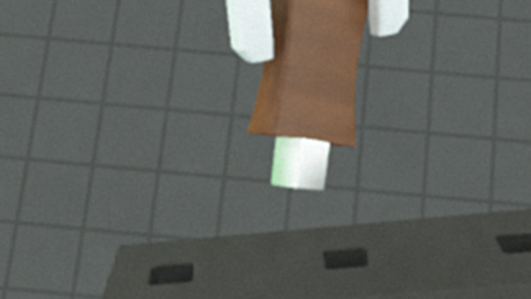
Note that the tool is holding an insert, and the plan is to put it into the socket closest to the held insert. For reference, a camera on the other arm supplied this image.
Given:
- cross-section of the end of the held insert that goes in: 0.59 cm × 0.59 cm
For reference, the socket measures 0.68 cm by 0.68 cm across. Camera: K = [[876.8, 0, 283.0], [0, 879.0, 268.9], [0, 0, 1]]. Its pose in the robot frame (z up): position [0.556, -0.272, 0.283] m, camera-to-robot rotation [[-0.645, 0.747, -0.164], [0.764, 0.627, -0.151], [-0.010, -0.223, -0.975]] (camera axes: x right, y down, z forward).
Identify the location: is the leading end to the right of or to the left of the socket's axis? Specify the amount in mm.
Left, 7 mm
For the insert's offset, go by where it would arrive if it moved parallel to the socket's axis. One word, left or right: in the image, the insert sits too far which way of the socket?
left
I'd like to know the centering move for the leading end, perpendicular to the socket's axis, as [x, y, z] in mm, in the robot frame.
[-4.8, 4.6, 0.0]
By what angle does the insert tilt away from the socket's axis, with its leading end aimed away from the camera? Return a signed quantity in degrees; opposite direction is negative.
-21.8
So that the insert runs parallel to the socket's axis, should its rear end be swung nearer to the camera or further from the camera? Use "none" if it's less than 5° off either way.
Nearer
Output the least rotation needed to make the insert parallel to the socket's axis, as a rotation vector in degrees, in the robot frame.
[-9, 20, 10]
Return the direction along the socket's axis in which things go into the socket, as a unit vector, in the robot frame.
[0.53, 0.55, -0.64]
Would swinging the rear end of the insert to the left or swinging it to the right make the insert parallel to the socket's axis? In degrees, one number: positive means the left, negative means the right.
10.8
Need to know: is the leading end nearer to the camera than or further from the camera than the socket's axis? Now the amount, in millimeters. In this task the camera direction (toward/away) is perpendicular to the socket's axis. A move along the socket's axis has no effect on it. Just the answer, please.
0 mm
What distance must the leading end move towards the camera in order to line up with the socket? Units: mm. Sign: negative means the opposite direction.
0
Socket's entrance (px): (345, 257)
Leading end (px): (297, 187)
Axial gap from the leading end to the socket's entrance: 12 mm
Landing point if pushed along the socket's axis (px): (303, 261)
